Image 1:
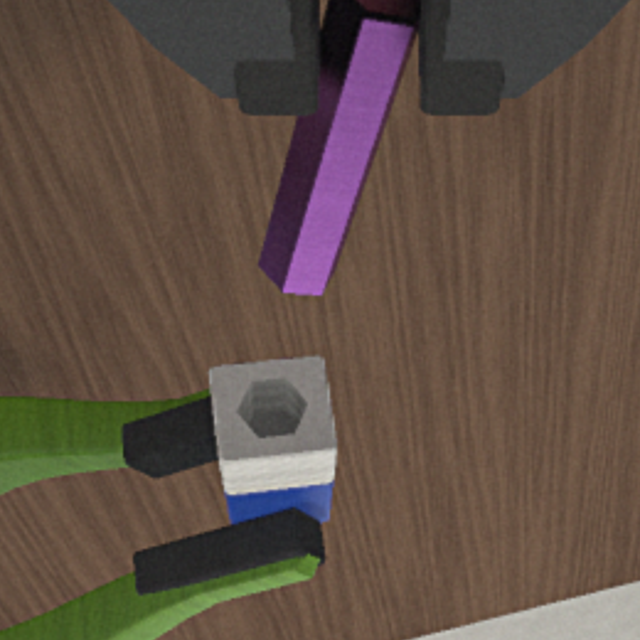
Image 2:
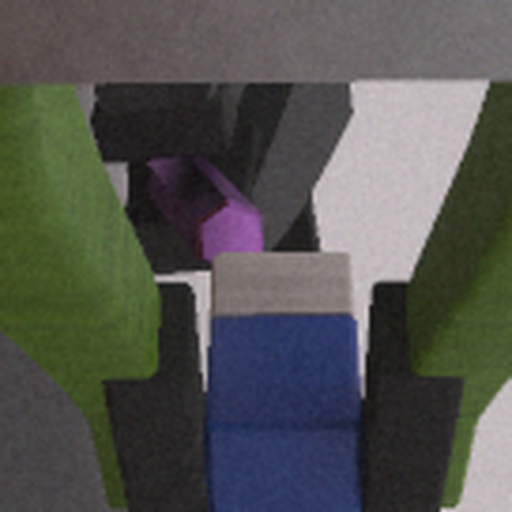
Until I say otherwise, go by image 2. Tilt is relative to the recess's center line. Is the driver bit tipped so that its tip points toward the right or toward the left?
Its tip points toward the right.
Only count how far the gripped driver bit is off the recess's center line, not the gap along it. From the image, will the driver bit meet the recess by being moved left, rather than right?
No
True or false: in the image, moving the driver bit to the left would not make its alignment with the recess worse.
False
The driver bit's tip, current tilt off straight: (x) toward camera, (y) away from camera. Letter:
x
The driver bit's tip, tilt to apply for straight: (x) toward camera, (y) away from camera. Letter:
y
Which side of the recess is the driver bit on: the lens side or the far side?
the far side
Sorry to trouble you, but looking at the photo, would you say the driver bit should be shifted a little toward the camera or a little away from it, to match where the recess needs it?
toward
